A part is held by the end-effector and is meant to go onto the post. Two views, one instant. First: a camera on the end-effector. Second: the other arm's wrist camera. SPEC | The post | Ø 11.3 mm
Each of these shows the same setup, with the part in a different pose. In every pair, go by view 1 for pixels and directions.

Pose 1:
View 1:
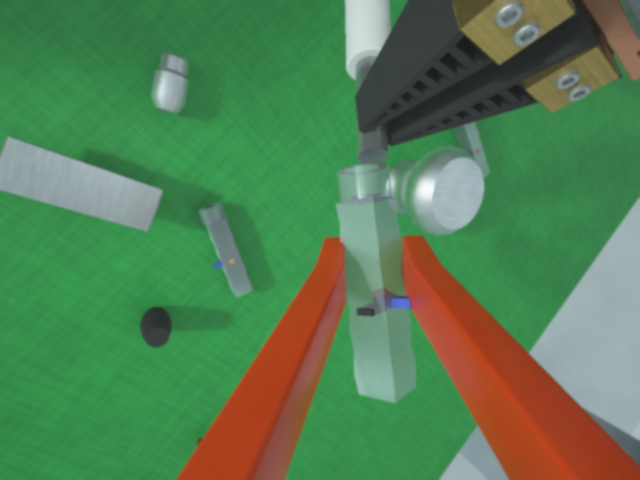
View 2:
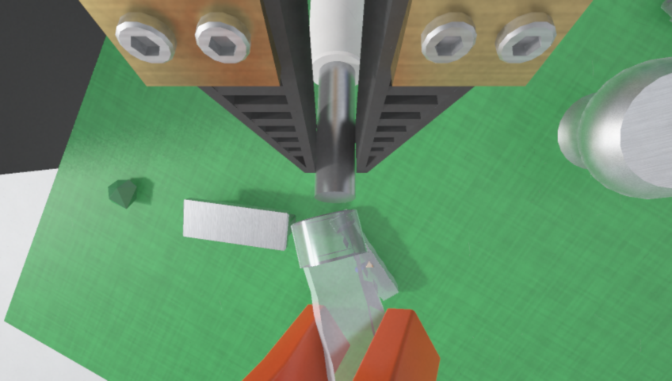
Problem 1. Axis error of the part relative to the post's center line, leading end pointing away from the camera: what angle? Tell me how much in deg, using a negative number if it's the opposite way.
-16
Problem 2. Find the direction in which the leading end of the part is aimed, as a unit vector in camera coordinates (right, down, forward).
[-0.11, -0.99, 0.02]
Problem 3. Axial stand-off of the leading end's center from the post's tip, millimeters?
5.0 mm

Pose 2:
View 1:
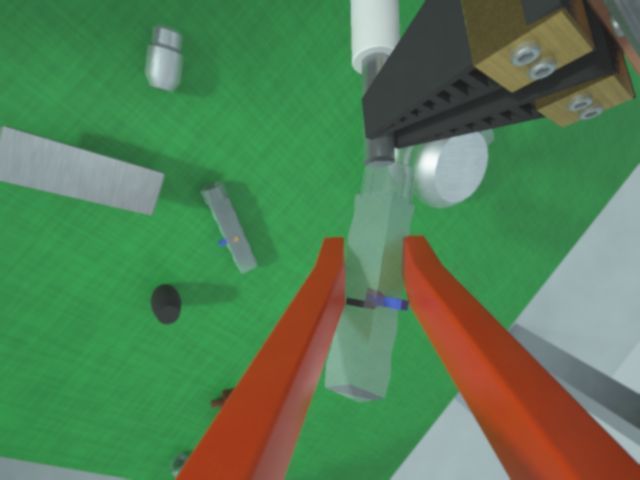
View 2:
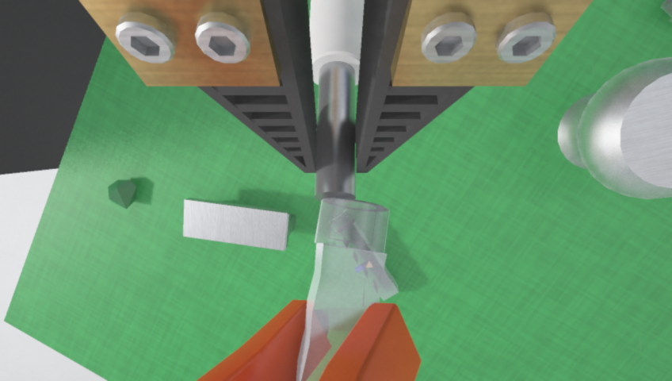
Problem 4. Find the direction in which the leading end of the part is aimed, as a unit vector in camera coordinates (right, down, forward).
[0.18, -0.97, 0.14]
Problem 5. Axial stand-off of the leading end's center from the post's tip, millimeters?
2.0 mm

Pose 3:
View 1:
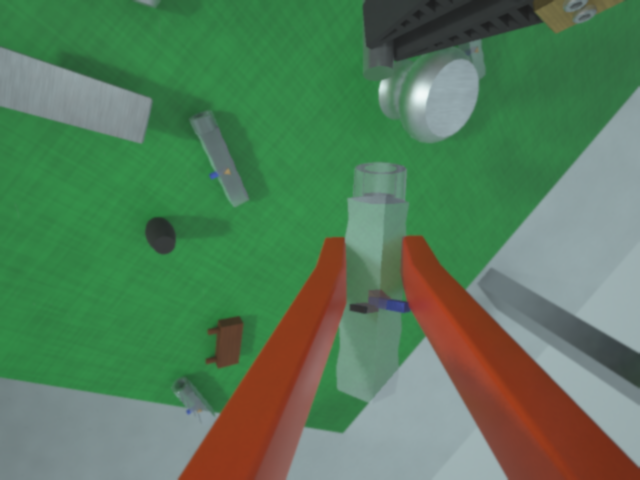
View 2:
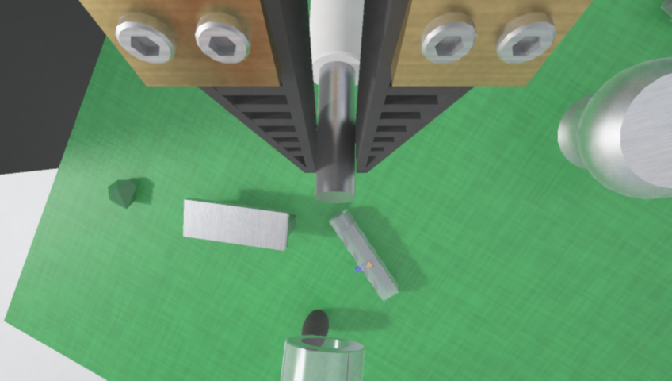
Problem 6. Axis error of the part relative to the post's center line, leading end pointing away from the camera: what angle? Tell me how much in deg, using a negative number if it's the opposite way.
+2
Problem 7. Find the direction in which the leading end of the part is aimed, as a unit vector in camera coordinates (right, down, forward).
[0.07, -1.00, 0.03]
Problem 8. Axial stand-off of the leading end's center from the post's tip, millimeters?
35.8 mm
